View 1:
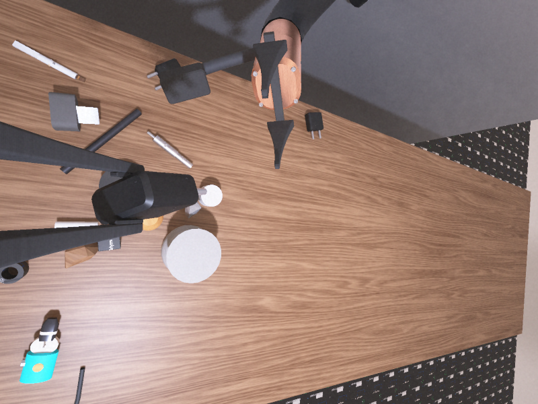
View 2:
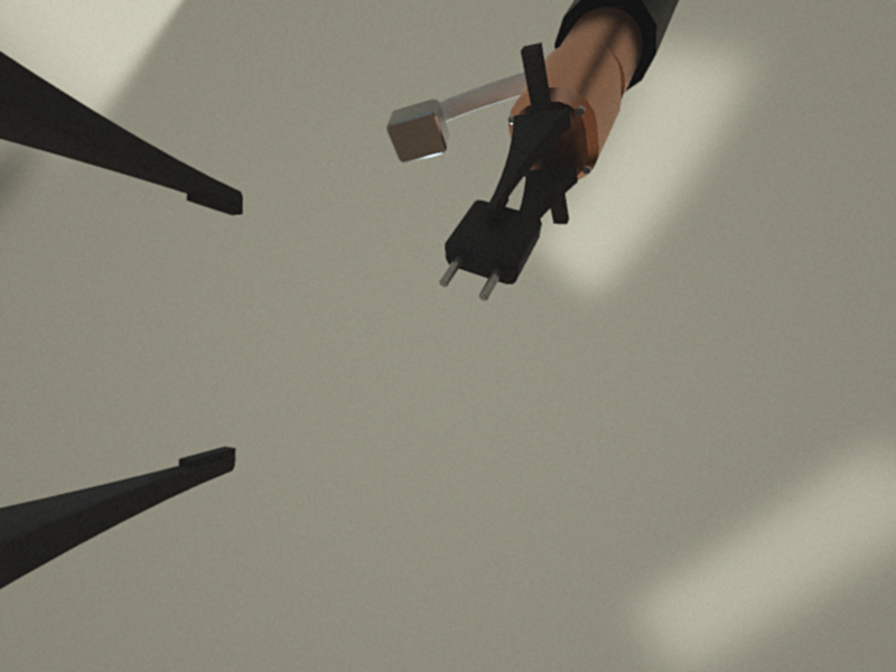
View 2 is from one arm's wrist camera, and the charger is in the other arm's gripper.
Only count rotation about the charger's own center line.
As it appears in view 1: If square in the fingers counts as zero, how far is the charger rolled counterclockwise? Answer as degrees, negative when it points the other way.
18.0
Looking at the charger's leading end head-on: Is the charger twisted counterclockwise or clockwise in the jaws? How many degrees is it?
18.0° clockwise
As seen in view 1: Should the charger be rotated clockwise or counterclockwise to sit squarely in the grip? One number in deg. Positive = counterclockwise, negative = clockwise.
-18.0
